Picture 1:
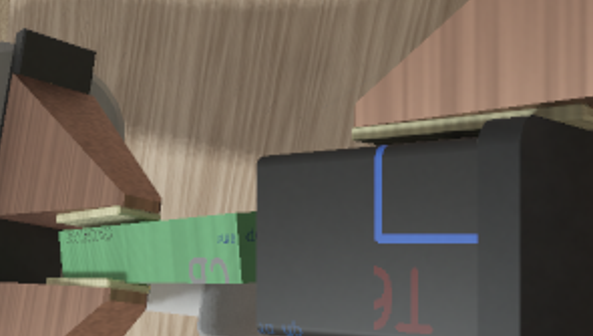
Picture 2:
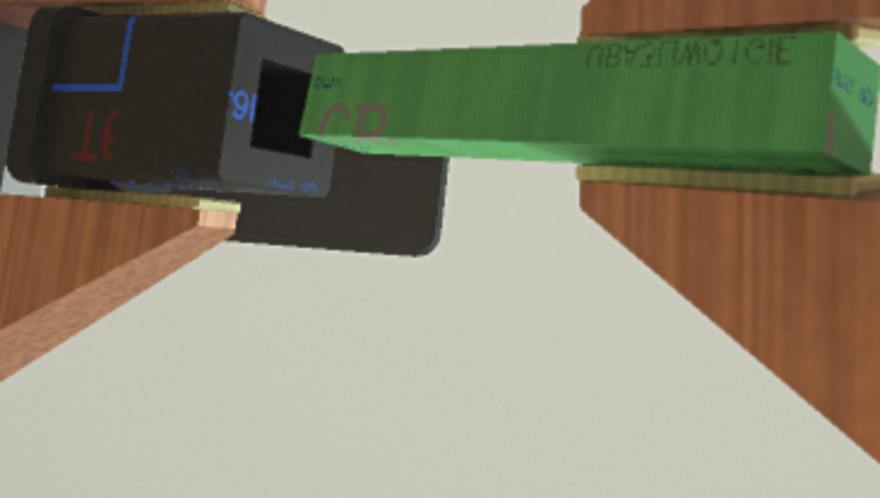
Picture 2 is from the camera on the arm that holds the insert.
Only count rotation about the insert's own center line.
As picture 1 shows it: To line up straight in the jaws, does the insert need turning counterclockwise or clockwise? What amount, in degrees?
14° clockwise
